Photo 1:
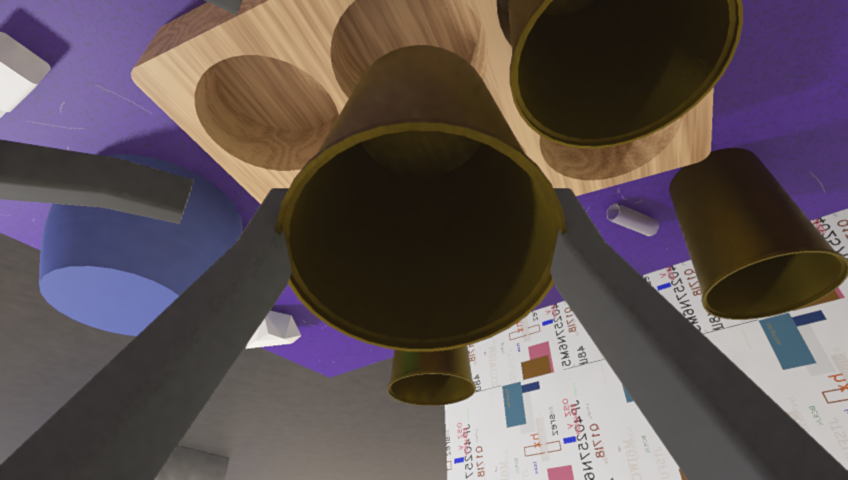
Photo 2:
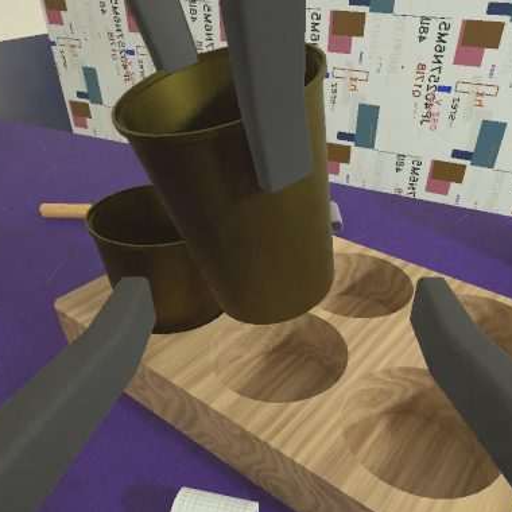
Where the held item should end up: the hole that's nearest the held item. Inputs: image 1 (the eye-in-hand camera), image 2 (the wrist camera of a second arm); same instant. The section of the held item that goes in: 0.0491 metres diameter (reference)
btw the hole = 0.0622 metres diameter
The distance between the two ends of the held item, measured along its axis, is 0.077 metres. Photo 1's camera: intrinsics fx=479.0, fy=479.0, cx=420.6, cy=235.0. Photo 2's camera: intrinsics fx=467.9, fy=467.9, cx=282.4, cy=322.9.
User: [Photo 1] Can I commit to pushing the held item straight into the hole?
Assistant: Not yet. Tilt the held item's tail end 15 degrees farther from the camera, pivoting on its tip. Then guide it straight in.
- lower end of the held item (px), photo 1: (421, 117)
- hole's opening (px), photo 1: (409, 62)
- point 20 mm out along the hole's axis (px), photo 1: (409, 92)
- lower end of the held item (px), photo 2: (274, 279)
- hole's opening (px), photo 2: (278, 349)
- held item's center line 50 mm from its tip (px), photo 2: (241, 167)
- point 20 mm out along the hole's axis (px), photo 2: (279, 314)
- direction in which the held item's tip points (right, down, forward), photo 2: [0.20, 0.67, 0.71]
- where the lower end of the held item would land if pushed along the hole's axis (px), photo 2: (273, 344)
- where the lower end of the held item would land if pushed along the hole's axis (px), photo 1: (420, 62)
